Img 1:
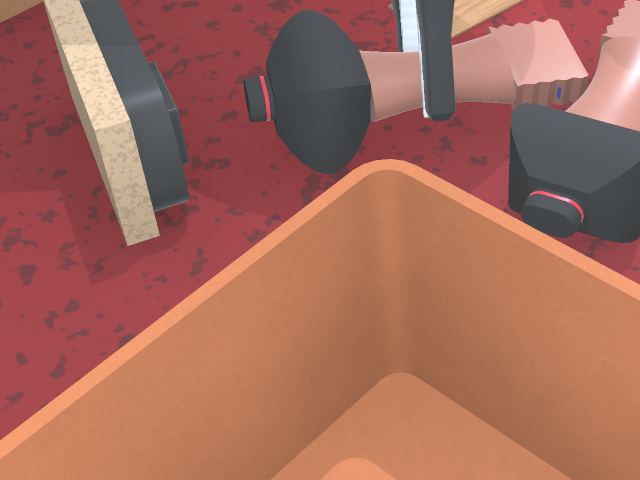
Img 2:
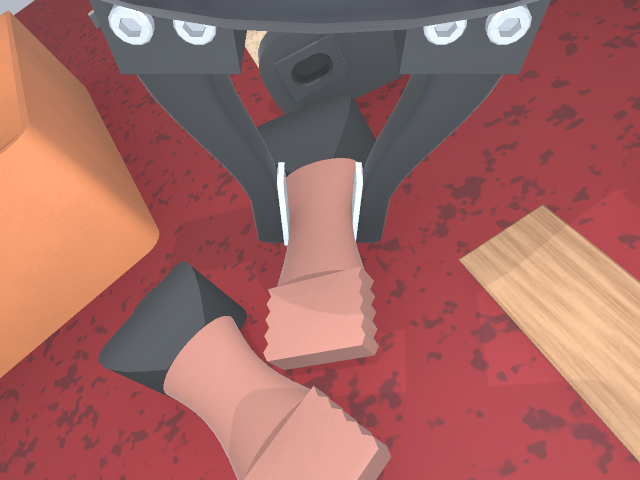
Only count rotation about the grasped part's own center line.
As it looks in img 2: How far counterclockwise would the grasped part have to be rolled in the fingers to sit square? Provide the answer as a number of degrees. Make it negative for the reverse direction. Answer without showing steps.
-27.0
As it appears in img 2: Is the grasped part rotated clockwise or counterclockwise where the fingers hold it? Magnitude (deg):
27.0° counterclockwise
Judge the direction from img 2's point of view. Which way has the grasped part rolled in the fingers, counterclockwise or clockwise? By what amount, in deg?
27.0° counterclockwise
